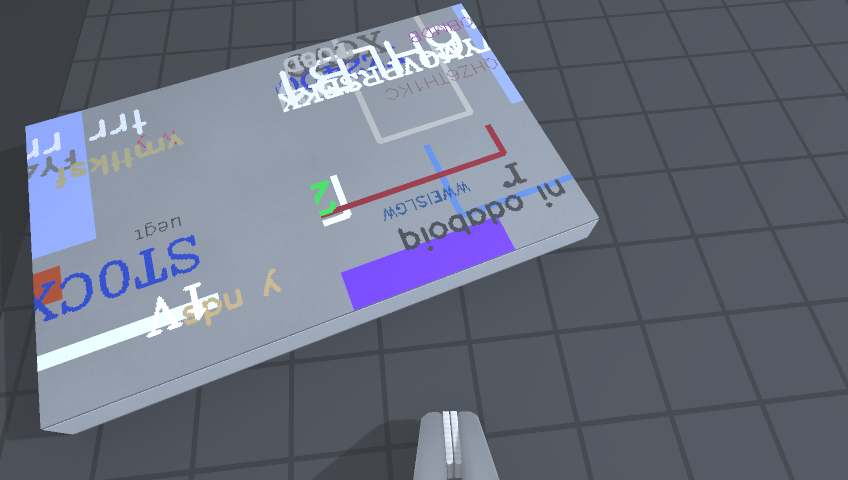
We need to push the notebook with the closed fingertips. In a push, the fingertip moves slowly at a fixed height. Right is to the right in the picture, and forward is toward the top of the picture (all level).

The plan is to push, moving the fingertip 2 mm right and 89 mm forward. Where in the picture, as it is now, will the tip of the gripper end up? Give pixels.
(448, 122)

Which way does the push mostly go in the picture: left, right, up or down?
up

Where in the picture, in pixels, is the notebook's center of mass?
(301, 181)

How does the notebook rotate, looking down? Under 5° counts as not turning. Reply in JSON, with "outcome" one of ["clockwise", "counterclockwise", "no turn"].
{"outcome": "counterclockwise"}
